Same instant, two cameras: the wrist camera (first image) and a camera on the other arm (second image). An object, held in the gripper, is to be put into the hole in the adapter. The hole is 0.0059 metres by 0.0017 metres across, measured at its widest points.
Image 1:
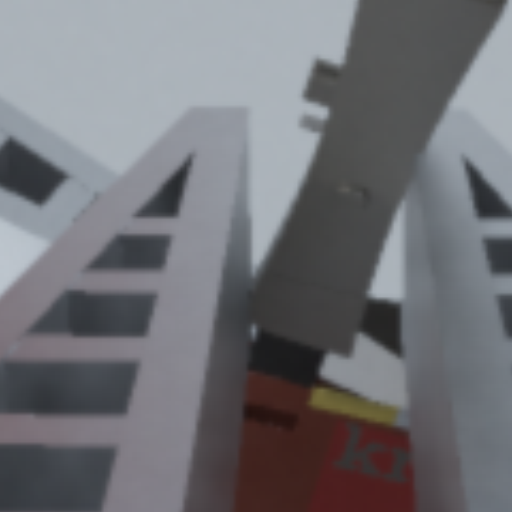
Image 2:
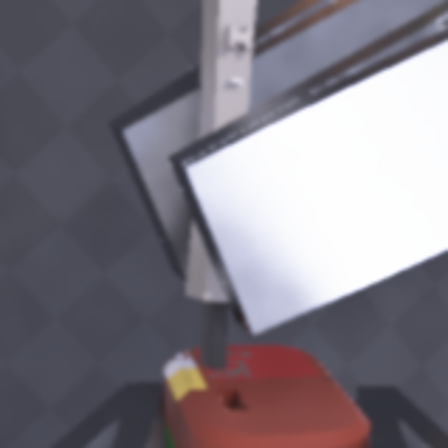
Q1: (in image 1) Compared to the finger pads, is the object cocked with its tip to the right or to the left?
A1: left
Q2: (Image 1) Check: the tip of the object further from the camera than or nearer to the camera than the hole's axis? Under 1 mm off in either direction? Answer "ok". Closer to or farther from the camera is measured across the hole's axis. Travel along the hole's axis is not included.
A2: further
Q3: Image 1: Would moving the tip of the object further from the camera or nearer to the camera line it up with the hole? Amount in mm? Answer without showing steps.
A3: 1.6 mm nearer
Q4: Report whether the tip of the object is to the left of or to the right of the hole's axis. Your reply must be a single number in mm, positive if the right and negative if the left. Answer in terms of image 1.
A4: 1.2
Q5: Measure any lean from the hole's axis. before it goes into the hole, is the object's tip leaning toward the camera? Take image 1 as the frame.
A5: no
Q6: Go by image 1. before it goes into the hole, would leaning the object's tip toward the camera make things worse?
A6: no
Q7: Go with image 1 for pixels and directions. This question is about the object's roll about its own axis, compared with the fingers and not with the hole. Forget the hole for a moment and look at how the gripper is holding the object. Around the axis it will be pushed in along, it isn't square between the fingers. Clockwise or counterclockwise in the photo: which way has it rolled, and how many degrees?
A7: clockwise, 12.4 degrees
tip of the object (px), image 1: (279, 371)
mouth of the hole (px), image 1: (260, 412)
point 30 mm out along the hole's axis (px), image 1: (281, 109)
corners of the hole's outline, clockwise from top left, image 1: (226, 395), (300, 413), (294, 429), (220, 411)
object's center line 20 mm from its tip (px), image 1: (346, 204)
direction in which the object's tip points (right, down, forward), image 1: [-0.22, 0.62, 0.76]
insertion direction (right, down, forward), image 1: [-0.05, 0.72, 0.69]
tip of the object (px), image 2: (212, 367)
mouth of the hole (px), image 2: (232, 399)
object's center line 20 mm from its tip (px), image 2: (221, 155)
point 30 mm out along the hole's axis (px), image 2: (239, 78)
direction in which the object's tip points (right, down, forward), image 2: [-0.05, 0.98, 0.17]
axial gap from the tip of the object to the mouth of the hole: 3.0 mm
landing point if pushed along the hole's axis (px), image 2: (211, 396)
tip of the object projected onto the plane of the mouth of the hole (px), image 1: (277, 398)
